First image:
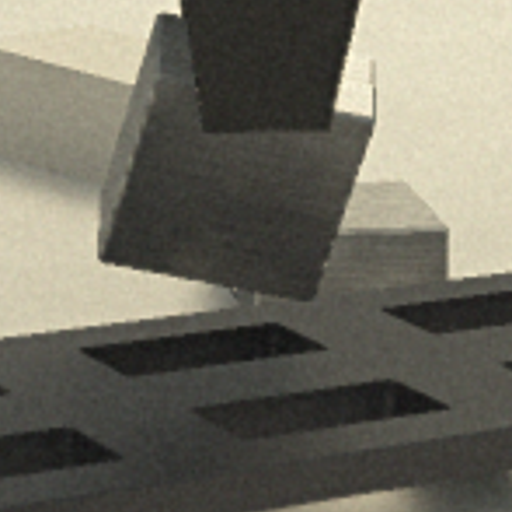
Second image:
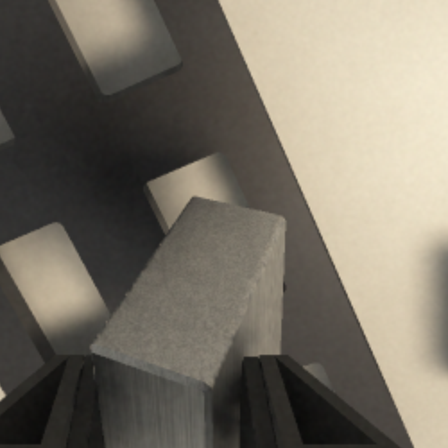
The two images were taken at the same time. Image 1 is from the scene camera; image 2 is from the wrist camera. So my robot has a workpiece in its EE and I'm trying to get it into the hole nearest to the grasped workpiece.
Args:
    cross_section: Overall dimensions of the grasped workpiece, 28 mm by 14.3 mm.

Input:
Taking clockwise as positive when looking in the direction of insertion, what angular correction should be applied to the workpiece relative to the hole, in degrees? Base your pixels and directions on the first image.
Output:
-25°
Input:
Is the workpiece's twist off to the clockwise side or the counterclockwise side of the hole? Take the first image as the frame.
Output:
clockwise
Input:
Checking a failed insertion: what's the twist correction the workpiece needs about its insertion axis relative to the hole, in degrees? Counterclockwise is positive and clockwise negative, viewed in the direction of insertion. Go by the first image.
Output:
25°
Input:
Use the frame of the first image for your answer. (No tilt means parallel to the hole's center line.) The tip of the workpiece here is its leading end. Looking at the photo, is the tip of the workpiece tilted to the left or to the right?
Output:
To the left.
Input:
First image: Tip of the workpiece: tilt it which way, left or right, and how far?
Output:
14° to the right
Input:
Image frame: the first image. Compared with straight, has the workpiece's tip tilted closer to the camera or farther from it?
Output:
Farther from the camera.
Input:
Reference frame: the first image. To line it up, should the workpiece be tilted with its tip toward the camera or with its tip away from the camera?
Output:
Tilt it 24° with its tip toward the camera.
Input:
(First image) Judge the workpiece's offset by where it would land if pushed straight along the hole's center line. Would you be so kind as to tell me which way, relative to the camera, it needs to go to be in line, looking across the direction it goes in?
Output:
Toward the camera
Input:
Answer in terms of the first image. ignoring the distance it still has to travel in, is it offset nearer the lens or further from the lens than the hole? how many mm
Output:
further from the lens, 2 mm
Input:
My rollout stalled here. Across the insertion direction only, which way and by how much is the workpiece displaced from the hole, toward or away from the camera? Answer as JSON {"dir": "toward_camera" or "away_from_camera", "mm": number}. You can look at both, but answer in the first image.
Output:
{"dir": "away_from_camera", "mm": 2}
